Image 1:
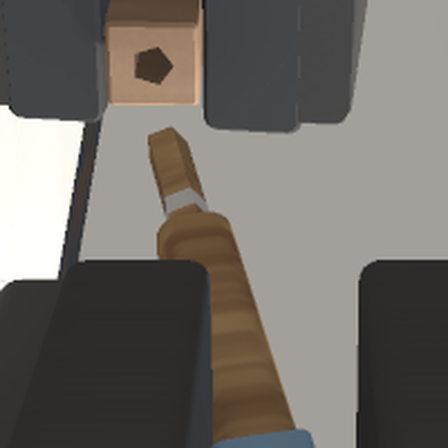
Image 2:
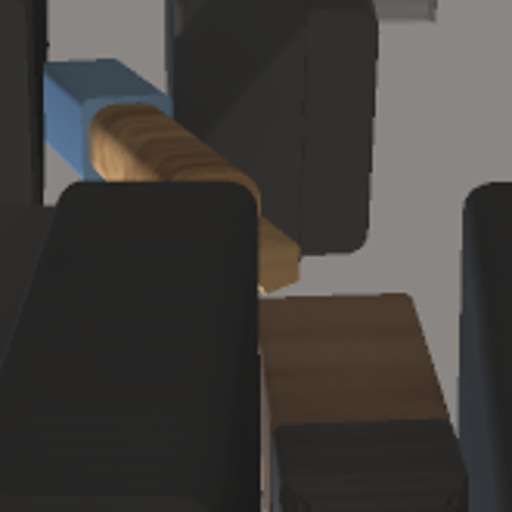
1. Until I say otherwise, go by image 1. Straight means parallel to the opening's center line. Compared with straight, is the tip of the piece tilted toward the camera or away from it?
The tip is tilted 5° toward the camera.
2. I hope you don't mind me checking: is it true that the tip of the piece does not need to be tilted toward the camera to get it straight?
Yes
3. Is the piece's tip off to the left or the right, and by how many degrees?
The left, 13°
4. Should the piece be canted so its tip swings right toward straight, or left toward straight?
Right
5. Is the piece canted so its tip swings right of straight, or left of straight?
Left
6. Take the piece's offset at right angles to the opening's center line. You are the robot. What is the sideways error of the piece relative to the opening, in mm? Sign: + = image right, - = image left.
+2.1 mm
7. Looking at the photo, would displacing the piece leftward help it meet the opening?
Yes
